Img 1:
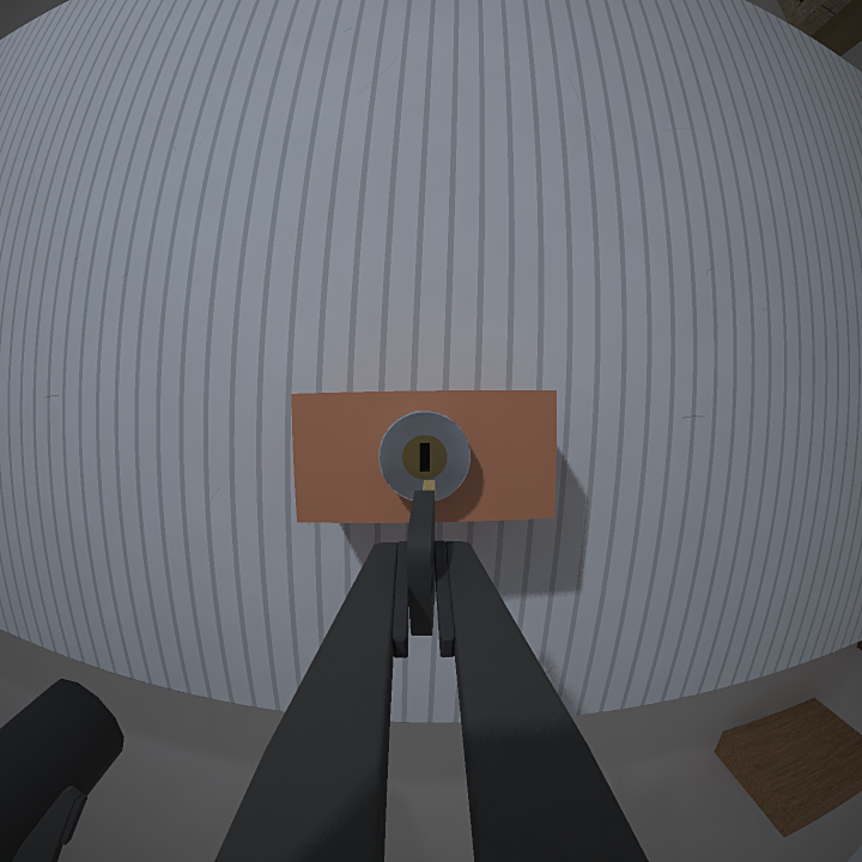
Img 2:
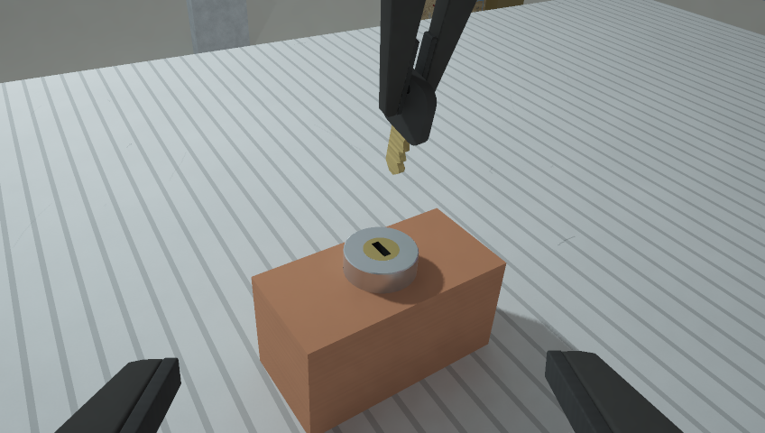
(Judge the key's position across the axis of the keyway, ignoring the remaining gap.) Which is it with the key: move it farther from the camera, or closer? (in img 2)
Move it farther from the camera, 2.4 mm.
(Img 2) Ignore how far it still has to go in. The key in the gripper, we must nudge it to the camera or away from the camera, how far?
Away from the camera, 2.4 mm.
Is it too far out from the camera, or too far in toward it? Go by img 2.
Too far in toward the camera, 2.4 mm.
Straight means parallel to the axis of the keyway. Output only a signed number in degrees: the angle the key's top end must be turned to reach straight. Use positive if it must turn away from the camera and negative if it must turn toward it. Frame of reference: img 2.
12.9
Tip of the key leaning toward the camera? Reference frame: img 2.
No
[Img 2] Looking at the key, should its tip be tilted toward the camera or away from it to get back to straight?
toward
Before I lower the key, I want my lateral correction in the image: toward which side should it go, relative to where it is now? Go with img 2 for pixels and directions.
The left.
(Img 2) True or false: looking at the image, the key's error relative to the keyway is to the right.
True
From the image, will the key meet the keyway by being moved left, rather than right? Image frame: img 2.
Yes
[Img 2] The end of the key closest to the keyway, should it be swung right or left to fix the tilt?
It should be swung right.
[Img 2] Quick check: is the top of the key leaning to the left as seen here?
No.
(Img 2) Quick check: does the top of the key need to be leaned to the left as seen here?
Yes.
